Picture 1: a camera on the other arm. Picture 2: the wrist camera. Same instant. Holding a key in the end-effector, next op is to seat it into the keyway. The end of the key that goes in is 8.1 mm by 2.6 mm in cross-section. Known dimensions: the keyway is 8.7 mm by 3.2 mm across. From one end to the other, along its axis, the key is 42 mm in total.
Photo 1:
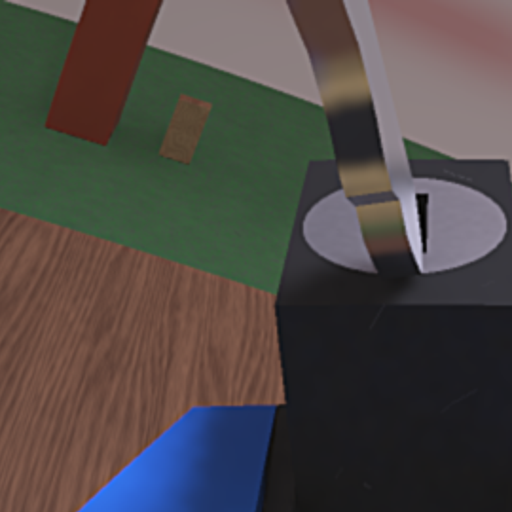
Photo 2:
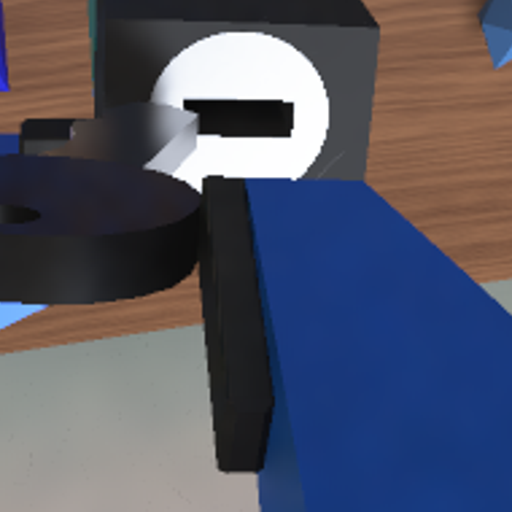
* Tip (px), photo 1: (401, 263)
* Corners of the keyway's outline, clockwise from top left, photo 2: (183, 97), (295, 100), (292, 138), (181, 135)

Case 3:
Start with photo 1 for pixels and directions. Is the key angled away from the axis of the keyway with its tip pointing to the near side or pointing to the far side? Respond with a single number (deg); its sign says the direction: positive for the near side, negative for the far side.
-15

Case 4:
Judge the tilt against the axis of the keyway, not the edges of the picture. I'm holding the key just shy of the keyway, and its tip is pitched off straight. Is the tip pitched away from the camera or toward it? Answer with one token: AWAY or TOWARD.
AWAY
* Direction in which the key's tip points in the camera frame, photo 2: [0.23, -0.35, 0.91]

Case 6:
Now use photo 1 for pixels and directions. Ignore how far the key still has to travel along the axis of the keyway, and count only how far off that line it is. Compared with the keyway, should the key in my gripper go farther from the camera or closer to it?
It should go farther from the camera.

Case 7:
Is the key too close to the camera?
Yes.
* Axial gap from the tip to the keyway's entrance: 0.7 mm
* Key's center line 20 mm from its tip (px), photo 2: (88, 173)
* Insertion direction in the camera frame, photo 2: [-0.03, -0.52, 0.86]
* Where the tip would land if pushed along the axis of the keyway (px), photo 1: (402, 272)
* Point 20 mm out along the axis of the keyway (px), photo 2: (271, 224)
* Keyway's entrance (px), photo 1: (404, 222)
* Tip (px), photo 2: (152, 119)

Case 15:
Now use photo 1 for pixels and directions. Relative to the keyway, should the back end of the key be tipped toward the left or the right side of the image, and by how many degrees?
Toward the right side, 10 degrees

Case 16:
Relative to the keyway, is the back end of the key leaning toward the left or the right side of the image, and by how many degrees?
Toward the left side, 10 degrees
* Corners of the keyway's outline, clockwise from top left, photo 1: (384, 194), (428, 194), (426, 253), (378, 253)
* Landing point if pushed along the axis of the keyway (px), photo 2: (151, 116)
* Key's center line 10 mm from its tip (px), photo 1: (369, 146)
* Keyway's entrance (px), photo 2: (238, 118)

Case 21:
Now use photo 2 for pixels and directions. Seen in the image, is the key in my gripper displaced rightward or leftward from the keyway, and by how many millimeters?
Leftward, 6.5 mm
